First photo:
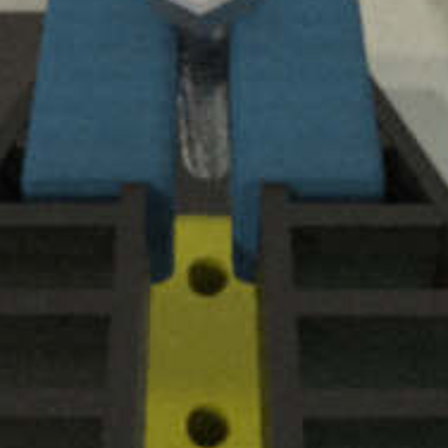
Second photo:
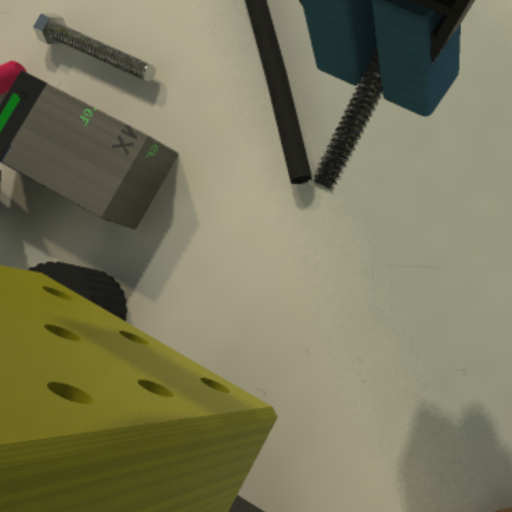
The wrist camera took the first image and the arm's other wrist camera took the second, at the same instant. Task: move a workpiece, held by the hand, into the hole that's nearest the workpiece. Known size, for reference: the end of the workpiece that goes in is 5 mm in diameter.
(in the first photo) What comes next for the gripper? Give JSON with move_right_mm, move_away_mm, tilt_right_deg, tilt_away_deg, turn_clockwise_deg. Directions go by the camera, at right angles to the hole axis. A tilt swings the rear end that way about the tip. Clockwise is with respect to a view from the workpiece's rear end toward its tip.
{"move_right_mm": 0.0, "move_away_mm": 0.0, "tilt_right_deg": 1, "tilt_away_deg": 1, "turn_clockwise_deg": 0}
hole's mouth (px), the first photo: (207, 276)
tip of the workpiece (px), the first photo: (209, 157)
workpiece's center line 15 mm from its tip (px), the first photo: (206, 92)
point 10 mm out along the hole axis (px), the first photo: (208, 250)
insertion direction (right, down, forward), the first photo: [0.00, 0.45, 0.89]
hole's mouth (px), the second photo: (215, 385)
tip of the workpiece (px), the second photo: (320, 188)
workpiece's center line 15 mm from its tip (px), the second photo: (358, 112)
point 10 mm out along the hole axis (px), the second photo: (243, 332)
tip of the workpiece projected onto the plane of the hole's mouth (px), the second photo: (215, 385)
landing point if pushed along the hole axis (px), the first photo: (207, 276)
